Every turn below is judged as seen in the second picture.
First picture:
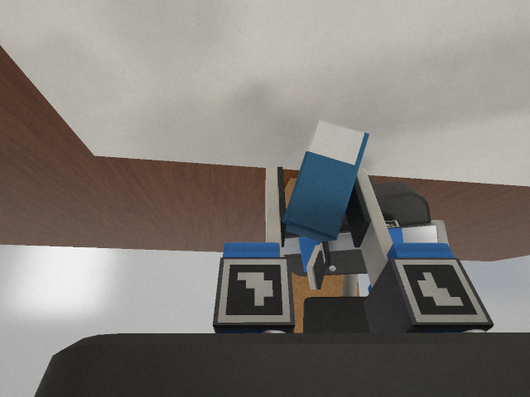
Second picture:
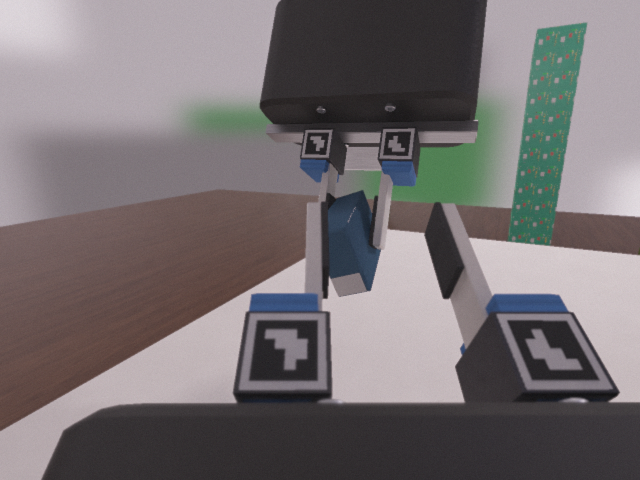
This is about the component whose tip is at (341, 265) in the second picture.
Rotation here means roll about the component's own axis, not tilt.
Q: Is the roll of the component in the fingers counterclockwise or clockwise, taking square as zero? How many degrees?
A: 19 degrees counterclockwise
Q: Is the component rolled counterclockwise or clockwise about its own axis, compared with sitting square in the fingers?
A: Counterclockwise
